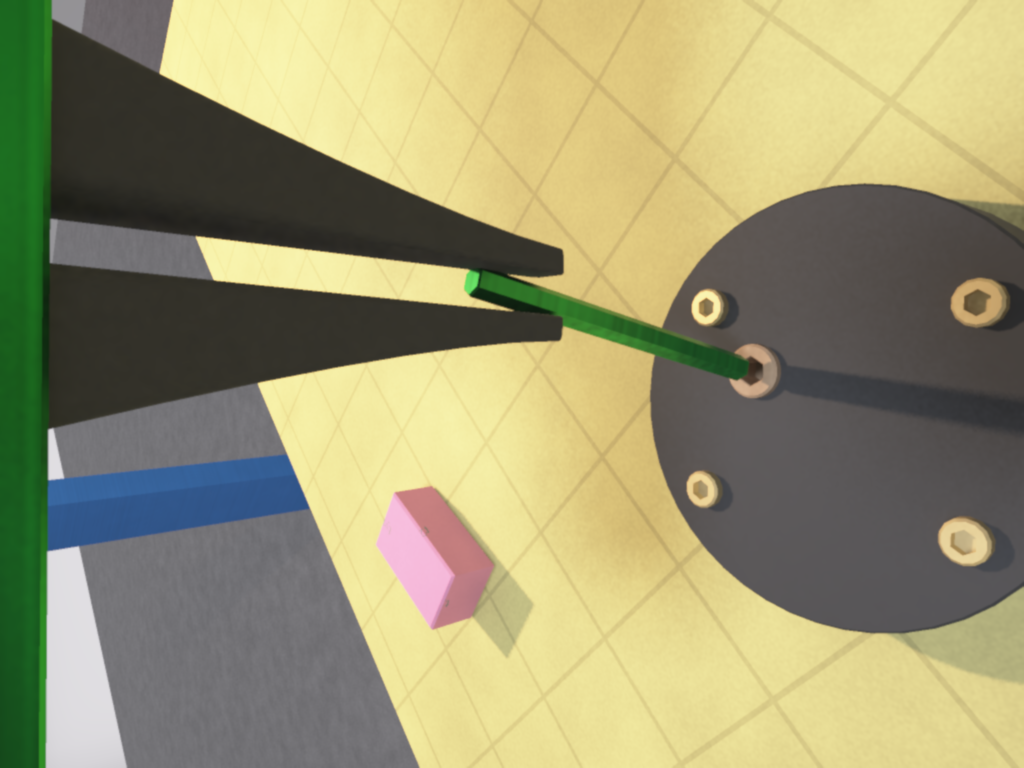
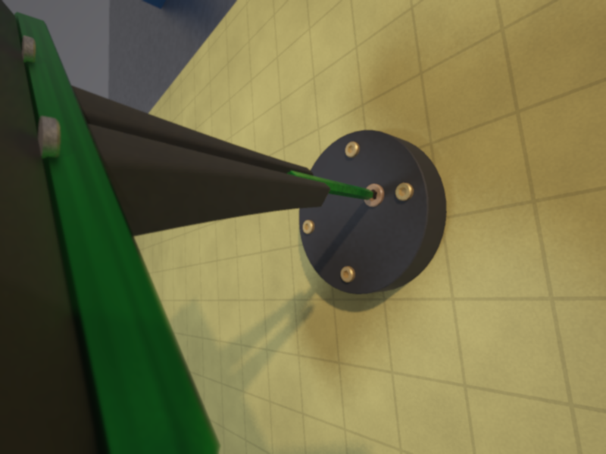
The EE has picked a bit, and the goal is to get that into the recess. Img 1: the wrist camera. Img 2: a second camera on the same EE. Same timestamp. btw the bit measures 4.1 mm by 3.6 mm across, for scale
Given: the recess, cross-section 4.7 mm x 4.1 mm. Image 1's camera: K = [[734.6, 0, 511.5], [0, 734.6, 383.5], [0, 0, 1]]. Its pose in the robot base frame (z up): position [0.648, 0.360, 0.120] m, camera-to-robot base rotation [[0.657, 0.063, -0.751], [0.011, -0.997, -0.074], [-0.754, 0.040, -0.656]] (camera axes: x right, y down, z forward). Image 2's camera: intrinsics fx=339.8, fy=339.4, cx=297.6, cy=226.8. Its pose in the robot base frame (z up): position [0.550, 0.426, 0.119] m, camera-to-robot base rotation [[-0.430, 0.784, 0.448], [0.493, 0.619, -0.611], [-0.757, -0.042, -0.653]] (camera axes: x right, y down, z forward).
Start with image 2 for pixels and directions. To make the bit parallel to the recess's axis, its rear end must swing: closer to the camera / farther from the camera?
farther

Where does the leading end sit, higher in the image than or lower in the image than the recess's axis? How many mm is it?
lower, 0.1 mm

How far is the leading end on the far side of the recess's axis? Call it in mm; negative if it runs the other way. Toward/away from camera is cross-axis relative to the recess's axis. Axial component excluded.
-0.5
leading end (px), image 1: x=739, y=368
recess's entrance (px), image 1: x=750, y=371
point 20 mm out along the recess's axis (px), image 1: x=674, y=375
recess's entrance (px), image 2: x=372, y=195
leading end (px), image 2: x=368, y=194
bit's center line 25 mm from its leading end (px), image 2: x=336, y=188
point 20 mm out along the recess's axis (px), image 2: x=335, y=189
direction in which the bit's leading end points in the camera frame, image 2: [0.56, 0.00, 0.83]
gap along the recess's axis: 2.9 mm
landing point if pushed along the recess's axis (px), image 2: x=373, y=195
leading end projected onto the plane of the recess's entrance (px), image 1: x=749, y=367

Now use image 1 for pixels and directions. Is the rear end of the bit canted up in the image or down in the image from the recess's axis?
up

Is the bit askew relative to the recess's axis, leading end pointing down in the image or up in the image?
down

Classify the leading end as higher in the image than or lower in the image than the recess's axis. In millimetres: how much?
higher, 0.5 mm
